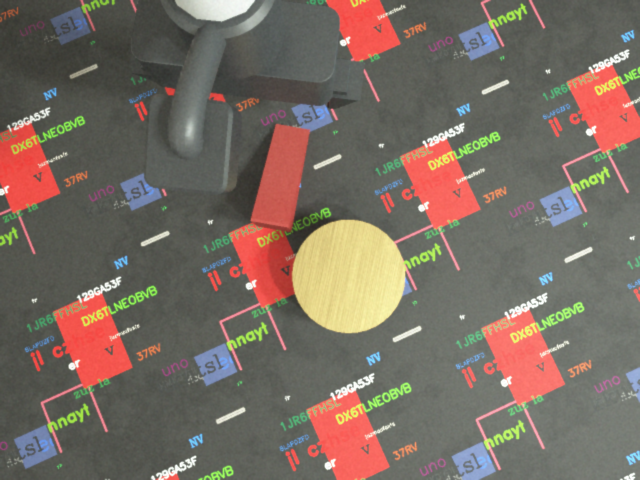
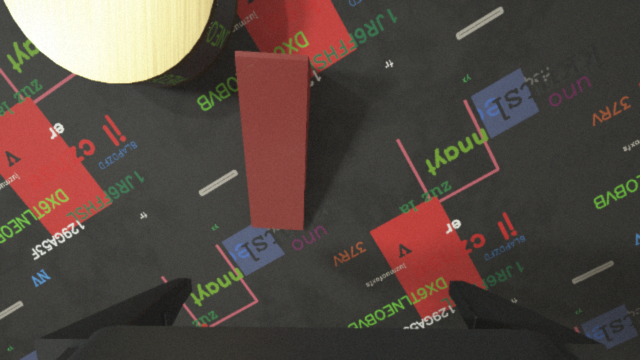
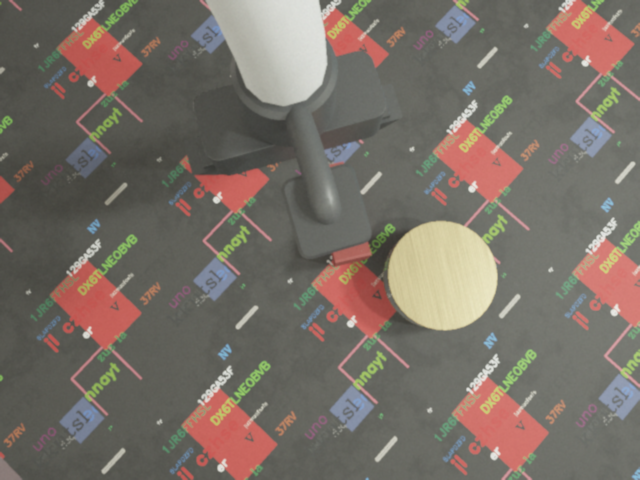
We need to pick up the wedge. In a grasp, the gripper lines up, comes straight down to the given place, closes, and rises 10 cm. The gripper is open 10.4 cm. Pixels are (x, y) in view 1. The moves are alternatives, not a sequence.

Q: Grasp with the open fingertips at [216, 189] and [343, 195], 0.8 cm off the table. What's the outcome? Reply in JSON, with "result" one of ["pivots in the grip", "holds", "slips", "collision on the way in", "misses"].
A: {"result": "holds"}

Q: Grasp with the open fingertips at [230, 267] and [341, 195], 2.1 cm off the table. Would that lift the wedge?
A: No.

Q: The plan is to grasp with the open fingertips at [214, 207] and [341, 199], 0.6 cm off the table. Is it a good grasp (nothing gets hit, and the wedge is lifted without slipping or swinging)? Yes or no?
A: Yes

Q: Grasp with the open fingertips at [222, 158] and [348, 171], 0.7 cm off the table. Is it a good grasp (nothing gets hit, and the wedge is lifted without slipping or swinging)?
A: Yes.

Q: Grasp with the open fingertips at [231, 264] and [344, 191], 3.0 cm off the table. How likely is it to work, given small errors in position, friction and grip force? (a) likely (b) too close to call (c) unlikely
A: c

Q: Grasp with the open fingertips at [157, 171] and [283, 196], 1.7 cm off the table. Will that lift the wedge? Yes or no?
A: No

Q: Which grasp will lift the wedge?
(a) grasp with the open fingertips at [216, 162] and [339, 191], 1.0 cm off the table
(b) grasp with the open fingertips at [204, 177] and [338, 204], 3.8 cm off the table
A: (a)

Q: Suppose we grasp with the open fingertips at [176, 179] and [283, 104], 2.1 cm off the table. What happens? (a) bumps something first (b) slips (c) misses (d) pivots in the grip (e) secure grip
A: c

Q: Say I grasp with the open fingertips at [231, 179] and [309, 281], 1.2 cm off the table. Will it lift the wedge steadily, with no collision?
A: No
